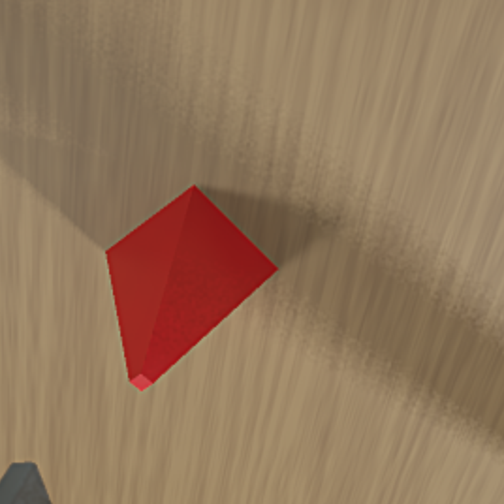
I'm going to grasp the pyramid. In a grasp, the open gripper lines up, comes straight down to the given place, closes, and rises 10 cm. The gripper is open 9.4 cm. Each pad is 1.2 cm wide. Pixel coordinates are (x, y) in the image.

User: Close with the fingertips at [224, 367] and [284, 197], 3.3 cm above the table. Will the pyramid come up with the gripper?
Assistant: No.
